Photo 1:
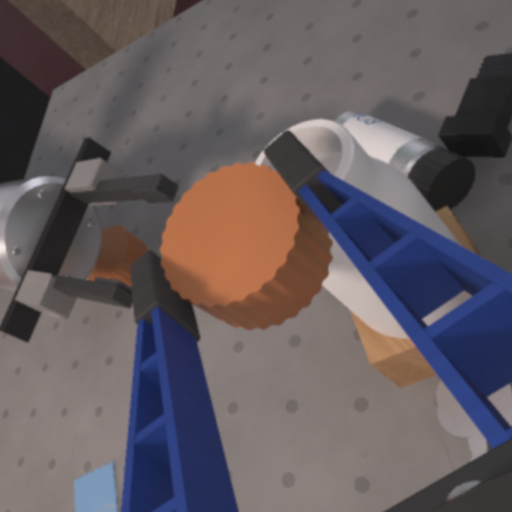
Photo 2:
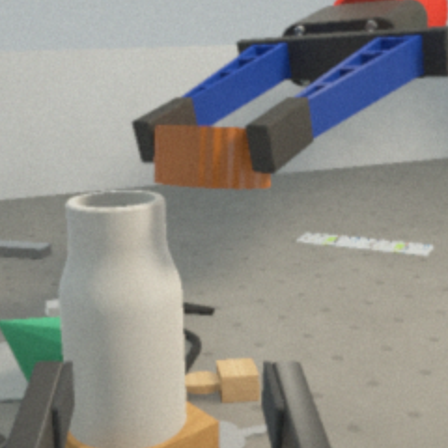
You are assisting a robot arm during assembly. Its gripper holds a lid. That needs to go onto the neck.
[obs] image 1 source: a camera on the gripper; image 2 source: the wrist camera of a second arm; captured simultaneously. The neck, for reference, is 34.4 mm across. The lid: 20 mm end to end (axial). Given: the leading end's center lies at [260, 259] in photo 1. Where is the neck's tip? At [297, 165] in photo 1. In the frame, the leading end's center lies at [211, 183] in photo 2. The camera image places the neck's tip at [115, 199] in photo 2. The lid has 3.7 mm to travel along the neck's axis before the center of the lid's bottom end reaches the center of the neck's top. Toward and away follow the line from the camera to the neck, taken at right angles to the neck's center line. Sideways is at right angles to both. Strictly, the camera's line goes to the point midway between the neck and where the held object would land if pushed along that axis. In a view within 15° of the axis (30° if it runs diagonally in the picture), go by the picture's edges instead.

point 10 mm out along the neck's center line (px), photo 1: [279, 146]
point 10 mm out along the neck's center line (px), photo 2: [113, 170]
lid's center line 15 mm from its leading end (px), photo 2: [213, 140]
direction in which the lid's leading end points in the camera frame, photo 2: [-0.04, 0.99, 0.11]
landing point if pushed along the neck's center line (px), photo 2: [211, 194]
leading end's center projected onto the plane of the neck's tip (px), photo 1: [267, 265]
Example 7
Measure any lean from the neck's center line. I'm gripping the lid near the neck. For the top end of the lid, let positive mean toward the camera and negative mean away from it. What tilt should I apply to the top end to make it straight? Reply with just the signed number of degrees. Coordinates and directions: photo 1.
-7
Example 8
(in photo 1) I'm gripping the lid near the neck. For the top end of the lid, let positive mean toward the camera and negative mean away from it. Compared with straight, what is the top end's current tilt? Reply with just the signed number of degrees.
7
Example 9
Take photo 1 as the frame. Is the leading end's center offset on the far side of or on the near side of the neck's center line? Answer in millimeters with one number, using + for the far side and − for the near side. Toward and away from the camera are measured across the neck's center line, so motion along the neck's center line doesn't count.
-21
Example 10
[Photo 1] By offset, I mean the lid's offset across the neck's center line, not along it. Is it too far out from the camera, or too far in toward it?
Too far in toward the camera, 21 mm.
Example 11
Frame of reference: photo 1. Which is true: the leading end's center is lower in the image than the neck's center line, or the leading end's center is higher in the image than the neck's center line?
lower
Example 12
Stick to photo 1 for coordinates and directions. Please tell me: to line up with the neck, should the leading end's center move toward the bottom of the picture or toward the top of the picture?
up
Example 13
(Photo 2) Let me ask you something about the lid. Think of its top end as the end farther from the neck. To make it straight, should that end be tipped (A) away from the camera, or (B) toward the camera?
B
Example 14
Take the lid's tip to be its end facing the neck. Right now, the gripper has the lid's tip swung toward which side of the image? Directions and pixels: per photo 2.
Left
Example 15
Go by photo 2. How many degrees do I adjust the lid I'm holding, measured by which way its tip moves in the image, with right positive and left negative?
4°
